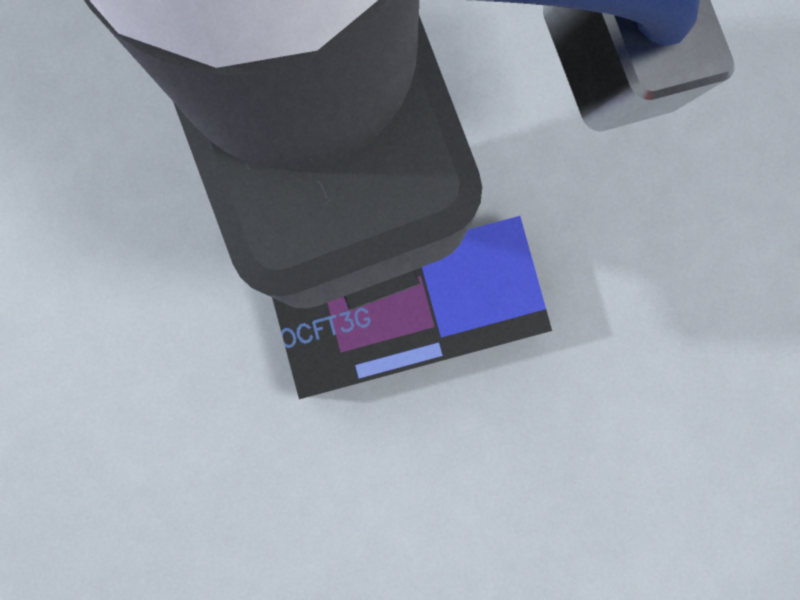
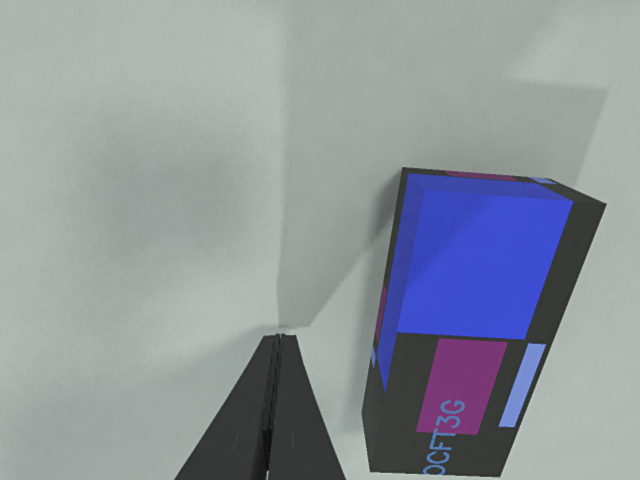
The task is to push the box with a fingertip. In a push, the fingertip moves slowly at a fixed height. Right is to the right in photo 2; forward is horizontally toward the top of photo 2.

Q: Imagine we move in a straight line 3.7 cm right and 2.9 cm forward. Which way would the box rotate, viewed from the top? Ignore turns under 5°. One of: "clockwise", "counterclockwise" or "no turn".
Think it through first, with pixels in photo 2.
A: The push goes from (281, 351) to (426, 255).
In photo 2, it goes mostly right.
The center of mass is at (454, 333). Projected to the push's height, it's at (451, 328).
The push's line passes above the center of mass.
Pushing right, above the center of mass, turns it clockwise.
Answer: clockwise
